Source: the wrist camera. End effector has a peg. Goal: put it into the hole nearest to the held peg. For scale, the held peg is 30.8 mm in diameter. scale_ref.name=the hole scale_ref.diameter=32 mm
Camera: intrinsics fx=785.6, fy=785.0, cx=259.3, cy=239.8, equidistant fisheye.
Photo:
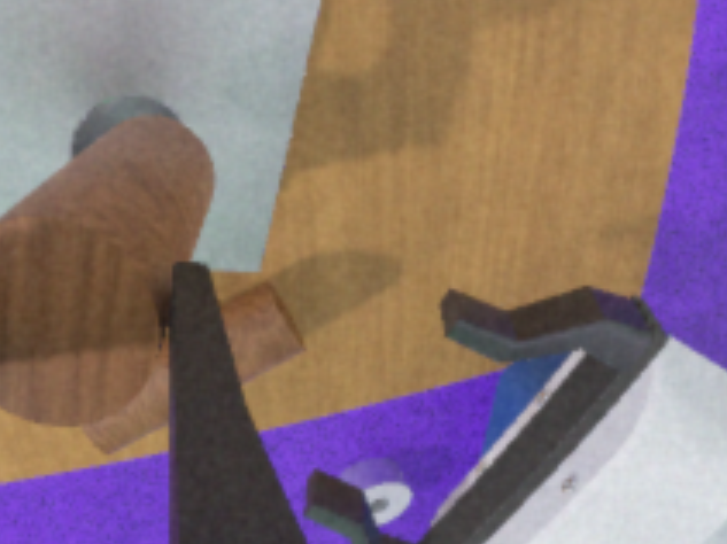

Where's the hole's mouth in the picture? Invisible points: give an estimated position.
x=131, y=152
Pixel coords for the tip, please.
x=151, y=178
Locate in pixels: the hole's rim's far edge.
x=141, y=201
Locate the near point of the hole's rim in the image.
x=119, y=99
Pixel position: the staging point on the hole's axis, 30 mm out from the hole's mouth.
x=141, y=207
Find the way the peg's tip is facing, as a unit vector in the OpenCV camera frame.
[0.03, -0.30, 0.95]
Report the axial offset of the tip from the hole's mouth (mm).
26.3 mm
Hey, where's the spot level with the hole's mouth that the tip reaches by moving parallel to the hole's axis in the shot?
x=141, y=132
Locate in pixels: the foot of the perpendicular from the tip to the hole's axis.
x=140, y=200
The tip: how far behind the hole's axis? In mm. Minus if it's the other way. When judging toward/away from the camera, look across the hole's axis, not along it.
-5.2
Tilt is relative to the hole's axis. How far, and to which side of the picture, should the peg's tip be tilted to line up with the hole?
12° to the left
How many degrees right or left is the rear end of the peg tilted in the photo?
12° left.
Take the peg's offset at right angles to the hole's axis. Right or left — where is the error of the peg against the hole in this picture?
Right
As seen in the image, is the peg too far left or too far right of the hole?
Too far right
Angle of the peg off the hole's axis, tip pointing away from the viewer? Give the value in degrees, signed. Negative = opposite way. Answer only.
18
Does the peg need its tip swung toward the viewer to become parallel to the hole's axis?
yes
